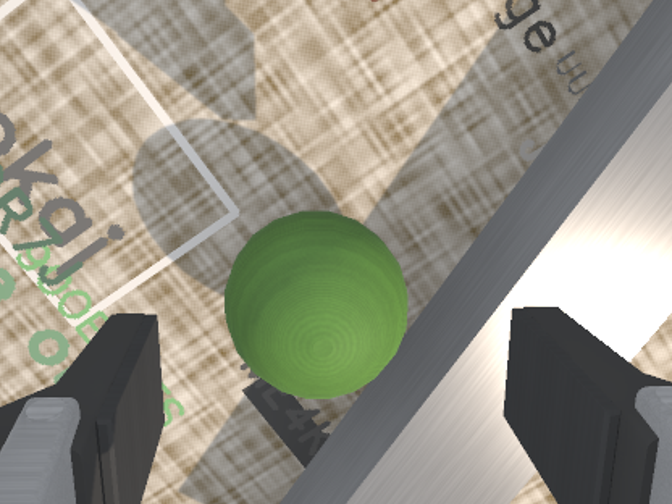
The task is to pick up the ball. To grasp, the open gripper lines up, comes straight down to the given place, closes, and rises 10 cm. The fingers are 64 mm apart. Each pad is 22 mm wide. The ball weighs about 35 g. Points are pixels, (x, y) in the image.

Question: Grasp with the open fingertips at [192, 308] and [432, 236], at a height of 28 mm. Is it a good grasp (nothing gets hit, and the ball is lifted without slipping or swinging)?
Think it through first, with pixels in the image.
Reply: Way in: clear.
The fingers overlap it by 20 mm from their tips.
Width at the pads: 46 mm
Once gripped, the pads press on it about 10° from head-on.
Weight: about 35 g
Center of mass: [315, 301], 9 mm horizontally from the middle of where it's gripped
The pads can hold that.
Answer: Yes.
